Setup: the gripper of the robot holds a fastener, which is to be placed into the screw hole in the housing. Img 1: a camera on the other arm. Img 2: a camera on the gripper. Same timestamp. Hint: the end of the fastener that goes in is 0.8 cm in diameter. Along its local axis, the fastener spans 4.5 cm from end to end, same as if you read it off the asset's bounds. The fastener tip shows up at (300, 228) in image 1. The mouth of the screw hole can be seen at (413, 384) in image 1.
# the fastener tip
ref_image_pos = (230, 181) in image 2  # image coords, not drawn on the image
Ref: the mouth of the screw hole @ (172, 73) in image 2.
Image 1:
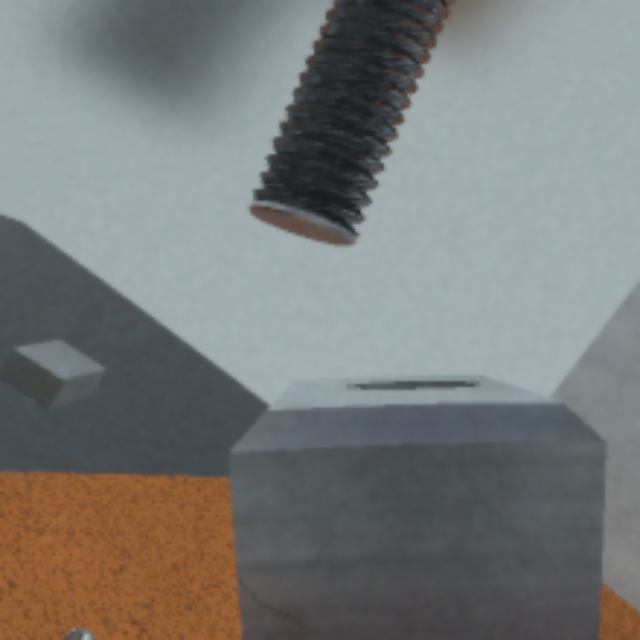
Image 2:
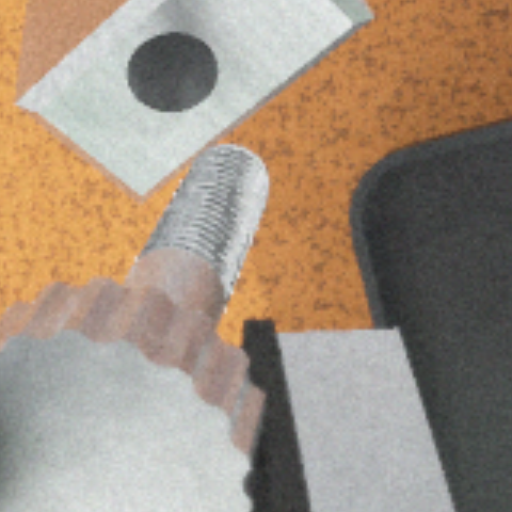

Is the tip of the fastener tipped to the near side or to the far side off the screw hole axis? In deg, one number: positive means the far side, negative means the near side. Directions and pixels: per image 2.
15
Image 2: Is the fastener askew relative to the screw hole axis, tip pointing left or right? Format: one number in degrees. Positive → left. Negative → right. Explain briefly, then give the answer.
Tip at (230, 181)
30 mm back along its center line: (152, 342)
If it were straight, that would be at (273, 418)
The difference has a component of 107.1 px left
At about 14.0 px/mm, that's 107.1 / 14.0 = 7.6 mm
Its back end leans asin(7.6 / 30) = 15° that way, so its tip points right
So: -15
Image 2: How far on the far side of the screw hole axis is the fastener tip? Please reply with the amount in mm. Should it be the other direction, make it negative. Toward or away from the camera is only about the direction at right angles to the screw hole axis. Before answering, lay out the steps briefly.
Image 2: tip at (230, 181), screw hole at (172, 73)
Image 1: tip at (300, 228), screw hole at (413, 384)
Let g be the gap along the axis, d the offset away from image 2's camera, and s the offset to the right in image 2
s ≈ 3.8 mm
In image 2 it looks 10.9 mm out along the axis: 0.49 g + 0.87 d - 0.03 s = 10.9
In image 1 it looks 11.1 mm out along the axis: 1.0 g + 0.03 d - 0.05 s = 11.1
Solving: g = 11.1 mm, d = 6.4 mm
So: 6.4
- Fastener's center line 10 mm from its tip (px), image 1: (352, 98)
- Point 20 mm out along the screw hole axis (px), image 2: (188, 189)
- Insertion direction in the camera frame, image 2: [-0.04, -0.61, 0.79]
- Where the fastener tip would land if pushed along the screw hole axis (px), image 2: (218, 119)
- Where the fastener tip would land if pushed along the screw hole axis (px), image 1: (305, 388)
